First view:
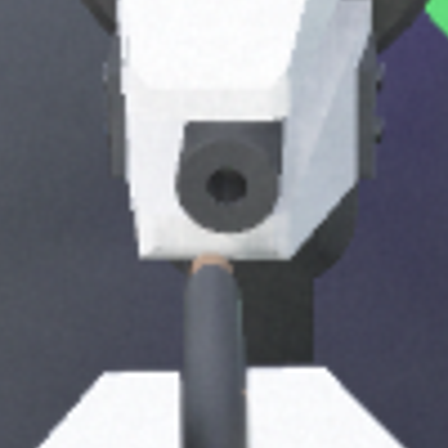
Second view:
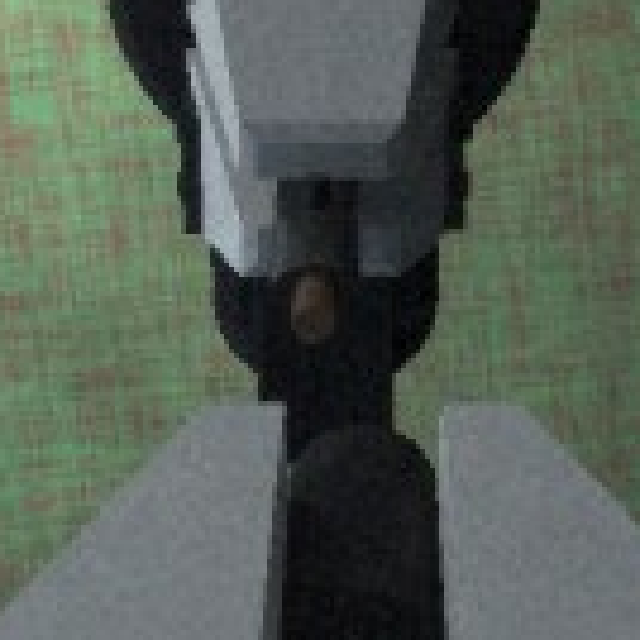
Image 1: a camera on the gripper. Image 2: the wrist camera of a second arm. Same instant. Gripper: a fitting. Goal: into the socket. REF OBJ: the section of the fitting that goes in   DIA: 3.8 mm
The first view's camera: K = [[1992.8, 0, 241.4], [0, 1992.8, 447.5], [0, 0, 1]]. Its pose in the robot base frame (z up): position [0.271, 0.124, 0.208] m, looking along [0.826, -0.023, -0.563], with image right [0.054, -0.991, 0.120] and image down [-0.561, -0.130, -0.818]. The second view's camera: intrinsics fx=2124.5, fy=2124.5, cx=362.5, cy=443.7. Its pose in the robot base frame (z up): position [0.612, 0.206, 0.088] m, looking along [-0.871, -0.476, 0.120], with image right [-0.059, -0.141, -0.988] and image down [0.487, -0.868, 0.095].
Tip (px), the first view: (211, 269)
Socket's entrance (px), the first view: (227, 187)
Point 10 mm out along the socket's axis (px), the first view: (222, 225)
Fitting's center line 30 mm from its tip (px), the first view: (215, 421)
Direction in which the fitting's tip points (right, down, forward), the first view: [-0.03, -0.50, 0.87]
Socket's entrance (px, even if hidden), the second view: (362, 487)
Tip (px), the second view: (314, 324)
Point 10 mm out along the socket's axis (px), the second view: (362, 427)
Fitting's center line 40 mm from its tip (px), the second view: (316, 189)
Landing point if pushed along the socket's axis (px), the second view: (307, 489)
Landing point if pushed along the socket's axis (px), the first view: (227, 150)
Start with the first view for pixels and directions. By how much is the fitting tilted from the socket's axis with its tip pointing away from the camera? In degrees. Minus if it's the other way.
1
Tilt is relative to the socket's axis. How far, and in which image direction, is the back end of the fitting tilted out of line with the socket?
4° to the right
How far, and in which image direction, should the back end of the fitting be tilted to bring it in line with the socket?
4° to the left
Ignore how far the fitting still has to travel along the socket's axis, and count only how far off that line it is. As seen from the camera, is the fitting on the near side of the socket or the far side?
near
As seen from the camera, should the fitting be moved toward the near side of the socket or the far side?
far
